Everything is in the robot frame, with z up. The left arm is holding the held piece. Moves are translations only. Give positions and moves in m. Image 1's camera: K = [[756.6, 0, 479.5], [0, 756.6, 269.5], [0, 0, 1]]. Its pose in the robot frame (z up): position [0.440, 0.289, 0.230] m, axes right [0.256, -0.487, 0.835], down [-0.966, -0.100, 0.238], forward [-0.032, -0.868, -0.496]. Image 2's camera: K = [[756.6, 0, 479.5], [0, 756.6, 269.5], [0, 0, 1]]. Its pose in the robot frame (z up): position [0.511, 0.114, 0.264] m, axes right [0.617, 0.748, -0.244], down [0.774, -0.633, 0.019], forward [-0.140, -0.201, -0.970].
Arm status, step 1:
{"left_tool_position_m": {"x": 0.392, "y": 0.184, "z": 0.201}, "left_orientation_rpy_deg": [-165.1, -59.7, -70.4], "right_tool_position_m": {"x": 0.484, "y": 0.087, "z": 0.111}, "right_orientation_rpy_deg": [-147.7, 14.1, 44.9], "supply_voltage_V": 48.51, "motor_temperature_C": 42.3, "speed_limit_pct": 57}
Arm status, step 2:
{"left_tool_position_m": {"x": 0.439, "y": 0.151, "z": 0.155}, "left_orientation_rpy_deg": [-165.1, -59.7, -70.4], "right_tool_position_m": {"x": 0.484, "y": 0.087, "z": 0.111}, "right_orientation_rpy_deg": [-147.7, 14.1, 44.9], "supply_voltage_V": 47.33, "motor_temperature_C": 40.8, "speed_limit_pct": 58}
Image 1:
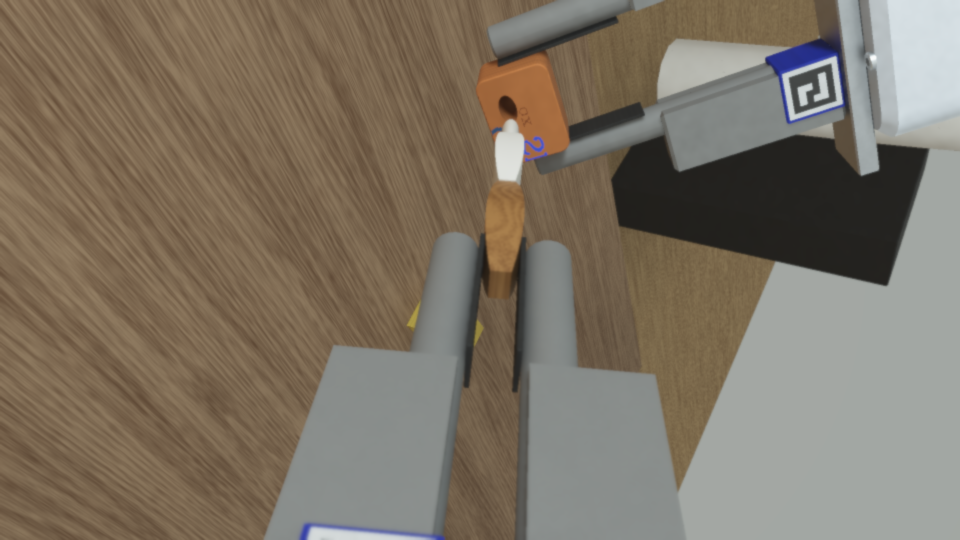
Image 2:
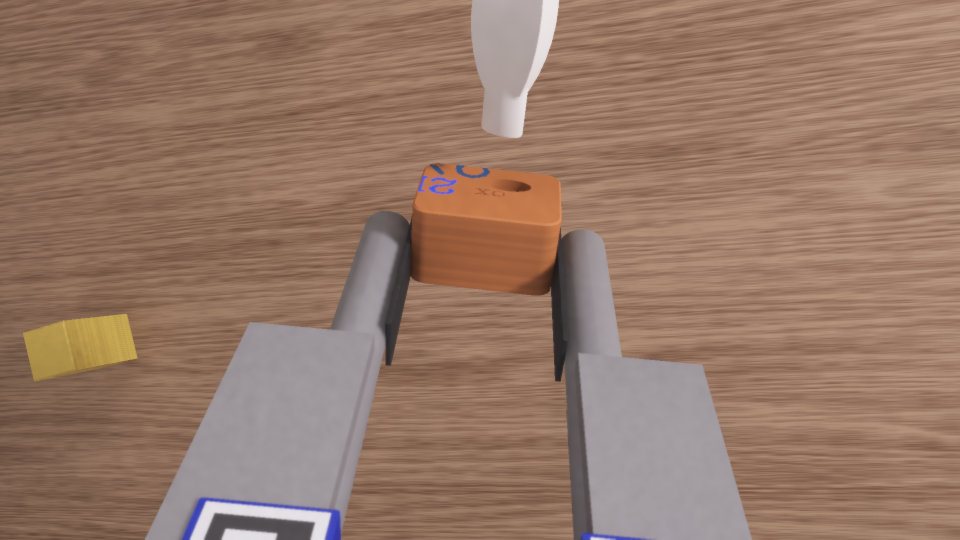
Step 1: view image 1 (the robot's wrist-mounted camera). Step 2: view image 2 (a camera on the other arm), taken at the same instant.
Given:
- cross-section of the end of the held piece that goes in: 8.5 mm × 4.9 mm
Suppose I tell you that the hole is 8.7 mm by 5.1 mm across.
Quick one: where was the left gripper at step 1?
{"x": 0.392, "y": 0.184, "z": 0.201}
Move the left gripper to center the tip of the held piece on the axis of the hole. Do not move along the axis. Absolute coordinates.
{"x": 0.441, "y": 0.153, "z": 0.154}
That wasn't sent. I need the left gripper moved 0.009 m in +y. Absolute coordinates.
{"x": 0.439, "y": 0.160, "z": 0.155}
